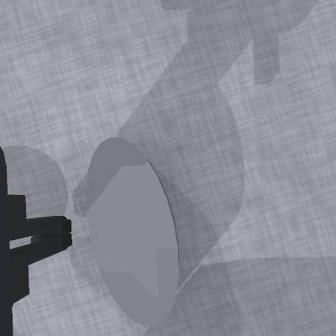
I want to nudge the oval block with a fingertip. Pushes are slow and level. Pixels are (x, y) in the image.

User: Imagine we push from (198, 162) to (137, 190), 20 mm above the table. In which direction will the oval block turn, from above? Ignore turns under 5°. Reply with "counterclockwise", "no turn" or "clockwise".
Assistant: counterclockwise
